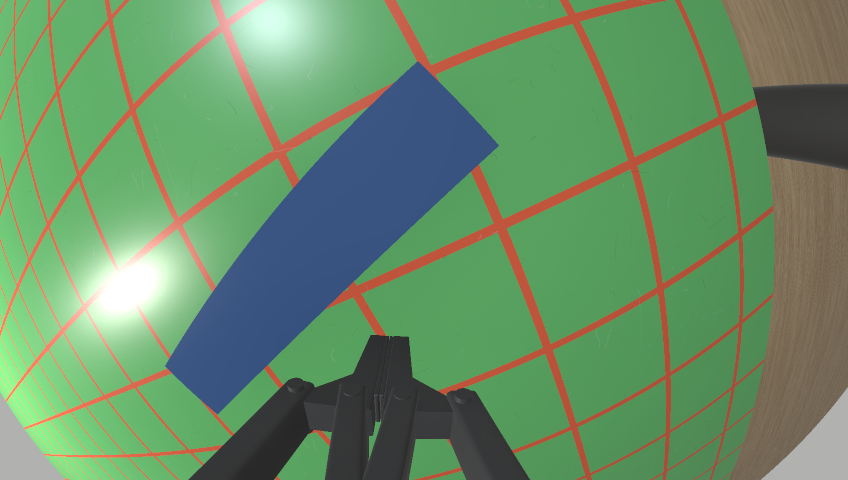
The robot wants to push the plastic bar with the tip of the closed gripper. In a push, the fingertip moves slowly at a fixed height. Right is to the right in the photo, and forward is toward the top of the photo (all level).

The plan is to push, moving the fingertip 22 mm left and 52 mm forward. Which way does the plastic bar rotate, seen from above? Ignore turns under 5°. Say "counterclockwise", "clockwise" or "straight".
counterclockwise

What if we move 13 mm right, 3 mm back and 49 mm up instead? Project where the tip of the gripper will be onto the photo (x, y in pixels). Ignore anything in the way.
(428, 474)

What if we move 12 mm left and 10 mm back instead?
(356, 370)
